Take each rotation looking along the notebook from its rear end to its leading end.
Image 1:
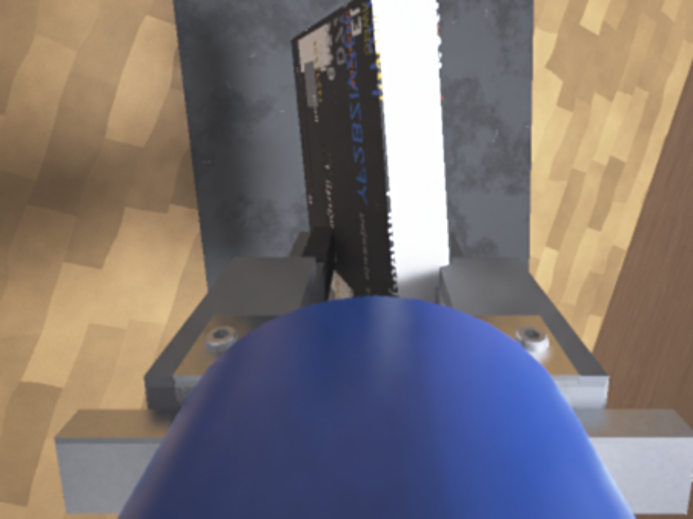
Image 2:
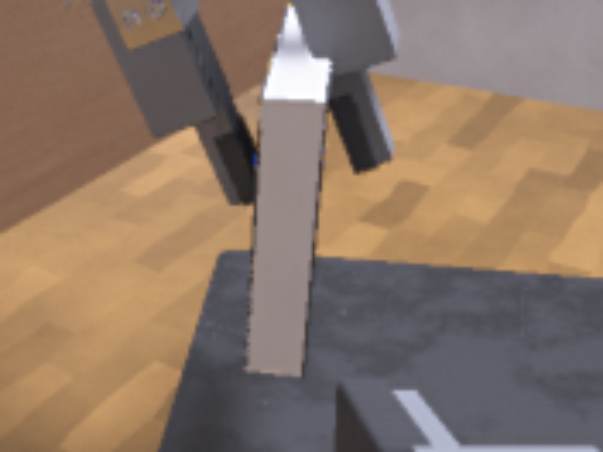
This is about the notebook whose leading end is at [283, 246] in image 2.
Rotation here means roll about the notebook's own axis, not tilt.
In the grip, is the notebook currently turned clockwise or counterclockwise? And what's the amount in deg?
24° counterclockwise

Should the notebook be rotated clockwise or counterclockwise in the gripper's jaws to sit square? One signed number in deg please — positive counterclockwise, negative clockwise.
-24
